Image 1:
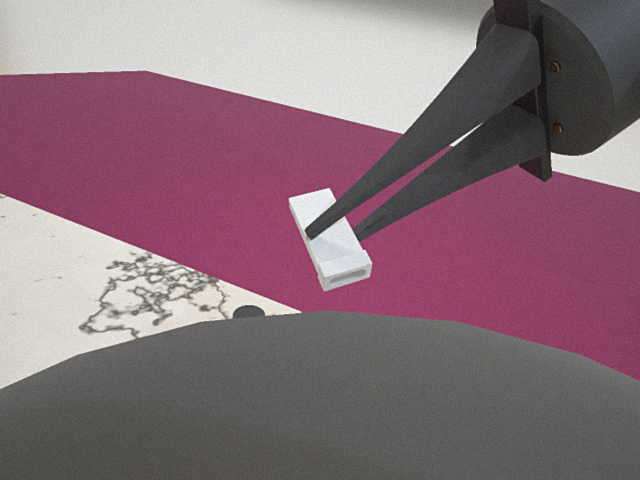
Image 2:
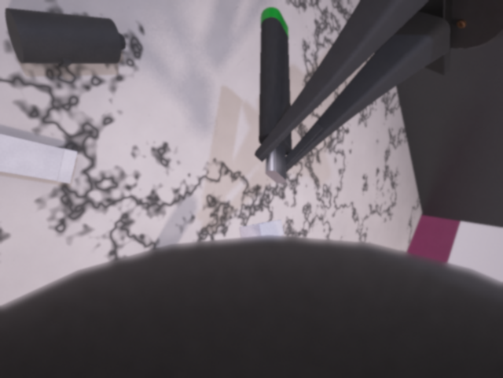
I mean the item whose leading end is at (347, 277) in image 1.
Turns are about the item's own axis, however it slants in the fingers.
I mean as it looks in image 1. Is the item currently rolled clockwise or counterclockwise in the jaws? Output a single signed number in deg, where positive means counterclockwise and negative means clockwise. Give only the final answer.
-27
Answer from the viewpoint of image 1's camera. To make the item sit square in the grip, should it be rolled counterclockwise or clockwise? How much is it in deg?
Counterclockwise, 27°
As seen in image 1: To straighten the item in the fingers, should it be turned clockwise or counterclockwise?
Counterclockwise
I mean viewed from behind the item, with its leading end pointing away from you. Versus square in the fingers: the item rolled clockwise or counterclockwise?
Counterclockwise
